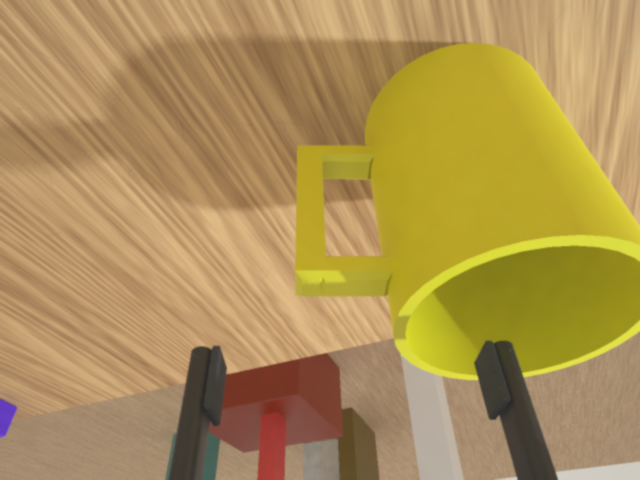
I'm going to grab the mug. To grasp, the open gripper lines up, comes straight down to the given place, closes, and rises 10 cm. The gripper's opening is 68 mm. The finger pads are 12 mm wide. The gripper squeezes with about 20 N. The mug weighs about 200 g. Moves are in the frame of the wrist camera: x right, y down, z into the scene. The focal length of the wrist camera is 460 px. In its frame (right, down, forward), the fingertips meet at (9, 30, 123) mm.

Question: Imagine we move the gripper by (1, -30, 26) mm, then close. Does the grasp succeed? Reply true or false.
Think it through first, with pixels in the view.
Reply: Open fingertips: (245, 242) and (455, 238)
Their height above the table: 61 mm
Way in: clear.
The fingers overlap it by 32 mm from their tips.
Width at the pads: 31 mm
Once gripped, the pads press on it about 5° from head-on.
Weight: about 200 g
Center of mass: (458, 195), 40 mm horizontally from the middle of where it's gripped
The pads can hold that.
Answer: true
